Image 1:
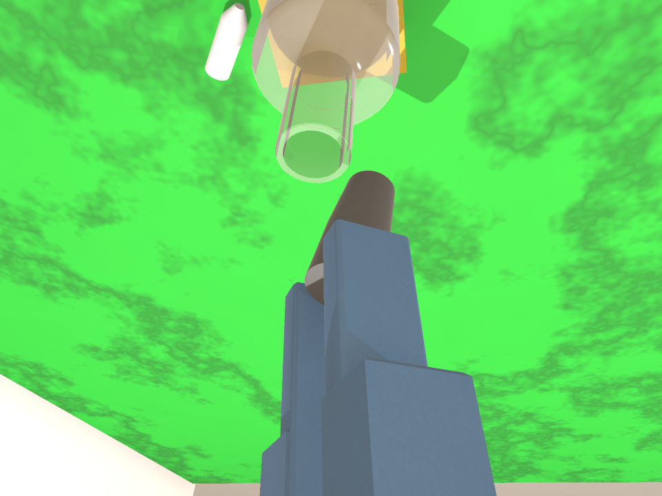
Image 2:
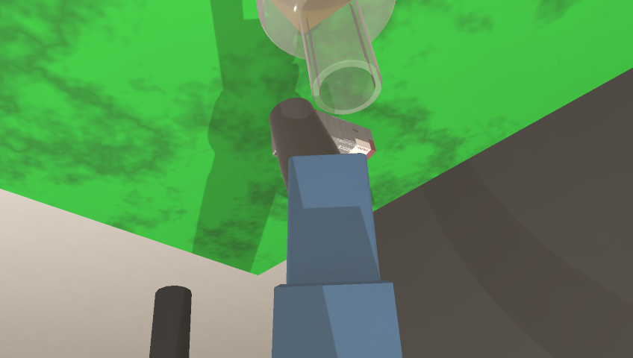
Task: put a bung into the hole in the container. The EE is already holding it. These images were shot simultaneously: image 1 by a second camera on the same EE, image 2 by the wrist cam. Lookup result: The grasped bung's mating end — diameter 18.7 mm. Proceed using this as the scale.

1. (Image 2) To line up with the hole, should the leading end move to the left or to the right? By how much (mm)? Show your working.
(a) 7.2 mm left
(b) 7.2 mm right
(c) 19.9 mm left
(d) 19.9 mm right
Leading end at (291, 115), hole at (347, 89)
Gap along the axis ≈ 7.8 mm
Pushed straight in, it lands at (289, 99)
Its miss has a component of 58.6 px to the left
Scale that way ≈ 2.95 px/mm
Offset = 58.6 / 2.95 = 19.9 mm
=> d
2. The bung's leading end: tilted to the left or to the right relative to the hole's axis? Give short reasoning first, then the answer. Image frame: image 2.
Leading end at (291, 115)
10 mm back along its center line: (300, 136)
If it were straight, that would be at (294, 137)
The difference has a component of 5.9 px to the right
At about 3.15 px/mm, that's 5.9 / 3.15 = 1.9 mm
Its rear end leans asin(1.9 / 10) = 11° that way, so its leading end points to the left
=> Left
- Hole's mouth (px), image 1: (312, 155)
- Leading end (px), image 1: (370, 190)
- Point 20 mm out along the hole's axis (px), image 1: (306, 200)
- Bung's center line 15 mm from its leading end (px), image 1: (361, 222)
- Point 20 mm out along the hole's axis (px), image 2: (357, 132)
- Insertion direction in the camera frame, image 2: [-0.12, -0.79, 0.60]
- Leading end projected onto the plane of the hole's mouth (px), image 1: (371, 173)
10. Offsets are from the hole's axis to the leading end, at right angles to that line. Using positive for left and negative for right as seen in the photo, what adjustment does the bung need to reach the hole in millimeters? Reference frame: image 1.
+19.1 mm
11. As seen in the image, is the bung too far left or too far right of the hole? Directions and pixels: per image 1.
Too far right
